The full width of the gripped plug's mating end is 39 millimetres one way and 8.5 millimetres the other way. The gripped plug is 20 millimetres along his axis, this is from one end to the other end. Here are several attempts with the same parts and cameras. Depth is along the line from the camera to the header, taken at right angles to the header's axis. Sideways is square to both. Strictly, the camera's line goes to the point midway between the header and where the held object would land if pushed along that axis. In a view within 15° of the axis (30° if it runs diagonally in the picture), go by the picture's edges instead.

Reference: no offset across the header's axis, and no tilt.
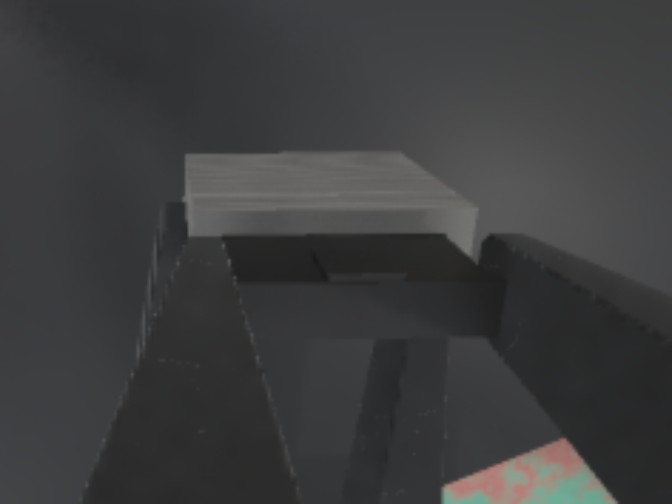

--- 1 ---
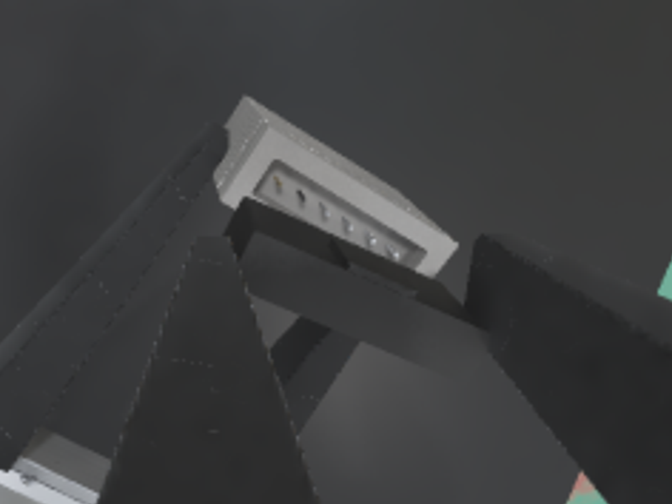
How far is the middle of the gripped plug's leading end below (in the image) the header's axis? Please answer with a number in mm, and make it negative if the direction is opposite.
-2.1
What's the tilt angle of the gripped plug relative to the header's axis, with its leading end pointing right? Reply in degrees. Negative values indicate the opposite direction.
0
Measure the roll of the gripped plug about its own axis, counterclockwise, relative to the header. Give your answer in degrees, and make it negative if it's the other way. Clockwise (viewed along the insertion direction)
7
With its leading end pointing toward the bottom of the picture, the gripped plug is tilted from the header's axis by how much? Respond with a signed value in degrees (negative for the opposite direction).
0
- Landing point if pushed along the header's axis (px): (303, 213)

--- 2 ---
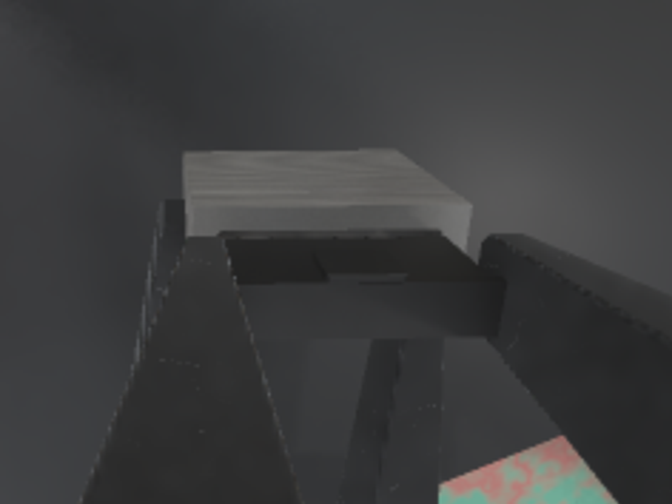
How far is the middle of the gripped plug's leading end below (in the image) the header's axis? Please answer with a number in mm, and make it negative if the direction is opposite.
0.0
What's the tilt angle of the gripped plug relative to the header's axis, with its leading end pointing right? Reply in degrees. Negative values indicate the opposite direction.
0
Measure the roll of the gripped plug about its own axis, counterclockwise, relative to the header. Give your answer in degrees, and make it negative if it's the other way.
0
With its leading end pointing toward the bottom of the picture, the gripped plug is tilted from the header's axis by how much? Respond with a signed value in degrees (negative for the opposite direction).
0
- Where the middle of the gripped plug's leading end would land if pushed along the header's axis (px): (328, 254)

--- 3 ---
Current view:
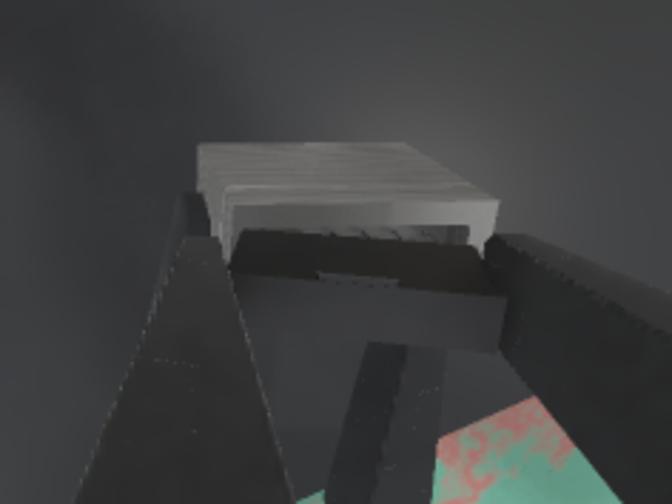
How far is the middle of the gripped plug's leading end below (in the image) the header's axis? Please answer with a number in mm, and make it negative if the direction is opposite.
-0.9
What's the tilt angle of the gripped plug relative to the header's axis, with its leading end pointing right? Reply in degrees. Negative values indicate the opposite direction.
19
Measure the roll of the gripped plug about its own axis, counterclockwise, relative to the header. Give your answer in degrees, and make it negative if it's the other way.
1
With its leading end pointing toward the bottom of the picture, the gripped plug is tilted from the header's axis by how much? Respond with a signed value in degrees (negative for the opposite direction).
0
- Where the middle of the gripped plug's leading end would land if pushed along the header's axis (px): (341, 245)

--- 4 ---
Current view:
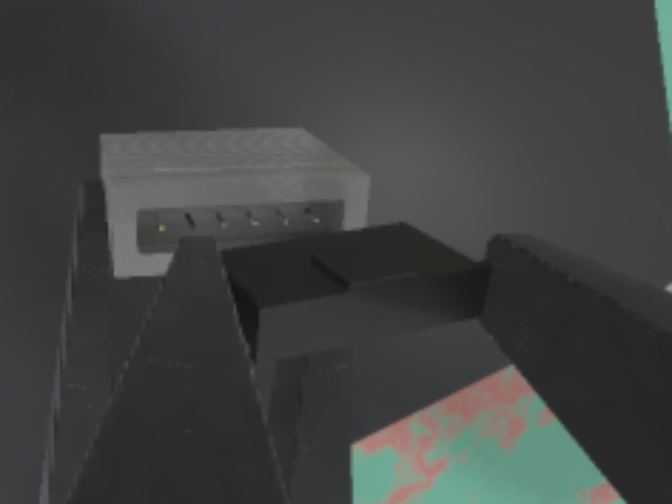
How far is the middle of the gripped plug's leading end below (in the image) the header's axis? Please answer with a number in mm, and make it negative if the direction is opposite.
1.0
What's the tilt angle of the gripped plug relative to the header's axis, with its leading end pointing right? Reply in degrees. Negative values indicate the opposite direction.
-13
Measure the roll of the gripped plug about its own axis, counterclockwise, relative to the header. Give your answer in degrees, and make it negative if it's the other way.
0
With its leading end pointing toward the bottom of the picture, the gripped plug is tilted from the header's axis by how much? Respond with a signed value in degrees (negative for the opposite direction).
-2
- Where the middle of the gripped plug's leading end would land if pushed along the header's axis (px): (285, 230)

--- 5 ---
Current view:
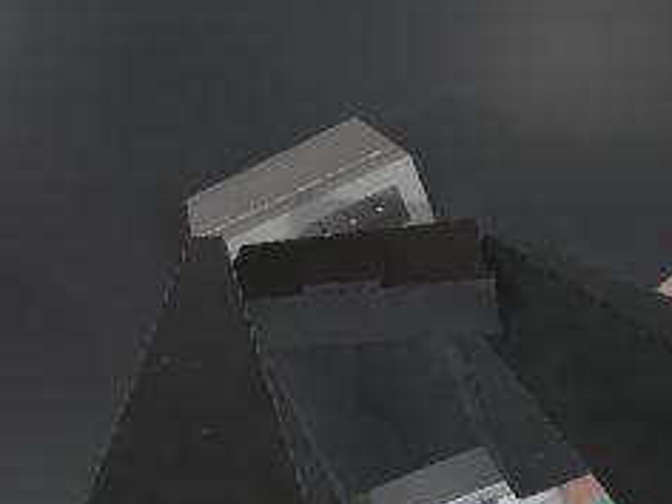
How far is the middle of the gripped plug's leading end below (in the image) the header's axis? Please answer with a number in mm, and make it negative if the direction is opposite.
-7.9
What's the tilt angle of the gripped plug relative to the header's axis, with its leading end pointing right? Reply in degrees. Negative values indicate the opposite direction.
16
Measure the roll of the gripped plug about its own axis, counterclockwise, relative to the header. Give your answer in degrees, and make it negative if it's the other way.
-13
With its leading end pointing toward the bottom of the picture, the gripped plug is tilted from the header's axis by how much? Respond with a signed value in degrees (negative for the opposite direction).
-8
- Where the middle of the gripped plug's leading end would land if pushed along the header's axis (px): (320, 207)

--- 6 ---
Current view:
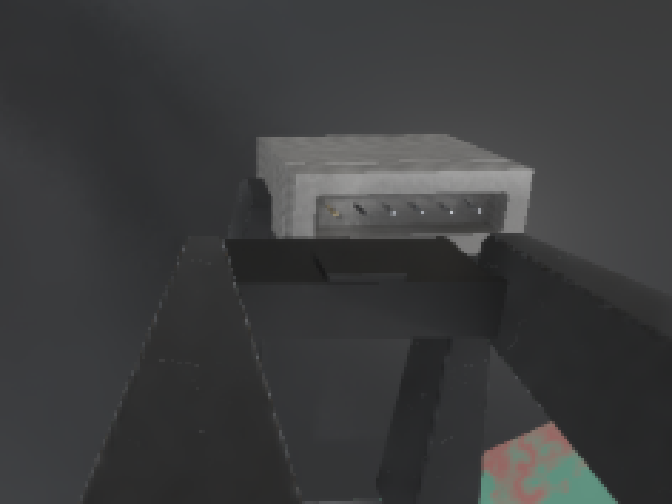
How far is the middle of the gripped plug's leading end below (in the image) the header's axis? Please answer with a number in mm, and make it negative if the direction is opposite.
1.2
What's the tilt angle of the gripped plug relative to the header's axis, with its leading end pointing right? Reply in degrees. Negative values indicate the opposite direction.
2
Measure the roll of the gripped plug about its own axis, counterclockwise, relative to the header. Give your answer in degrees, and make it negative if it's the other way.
0
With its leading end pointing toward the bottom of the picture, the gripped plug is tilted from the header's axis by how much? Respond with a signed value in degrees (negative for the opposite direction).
-2
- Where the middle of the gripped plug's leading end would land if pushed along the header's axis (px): (301, 221)

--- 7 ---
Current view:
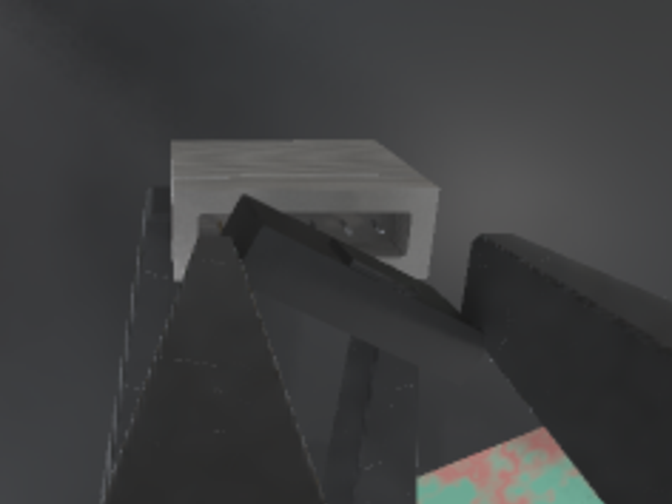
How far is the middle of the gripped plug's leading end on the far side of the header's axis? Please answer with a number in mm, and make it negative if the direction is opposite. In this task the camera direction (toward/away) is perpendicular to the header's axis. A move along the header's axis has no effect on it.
2.1
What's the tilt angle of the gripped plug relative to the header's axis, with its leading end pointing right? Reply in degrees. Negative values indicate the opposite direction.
-3
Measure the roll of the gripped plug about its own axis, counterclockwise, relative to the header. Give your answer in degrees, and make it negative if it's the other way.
-28
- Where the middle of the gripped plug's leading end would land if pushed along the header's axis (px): (315, 240)
